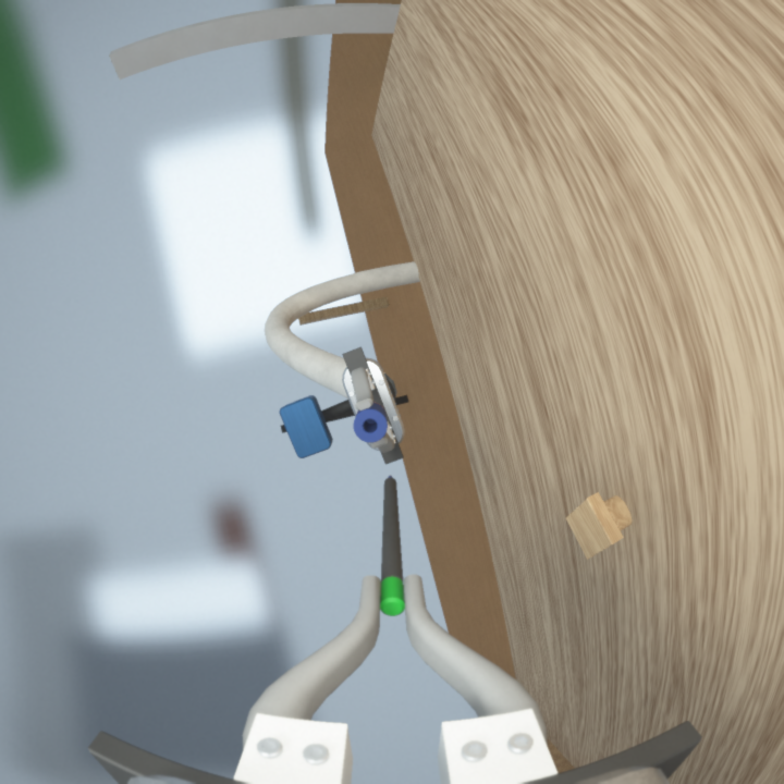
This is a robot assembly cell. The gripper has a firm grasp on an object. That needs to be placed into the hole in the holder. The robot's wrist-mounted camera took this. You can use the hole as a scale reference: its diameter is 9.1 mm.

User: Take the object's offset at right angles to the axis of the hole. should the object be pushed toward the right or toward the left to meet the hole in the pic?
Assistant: toward the left
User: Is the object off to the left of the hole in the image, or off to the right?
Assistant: It's off to the right.
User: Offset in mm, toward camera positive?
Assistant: -32 mm
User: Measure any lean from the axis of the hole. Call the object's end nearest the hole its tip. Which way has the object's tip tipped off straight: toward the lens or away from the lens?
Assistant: Away from the lens, by 2°.
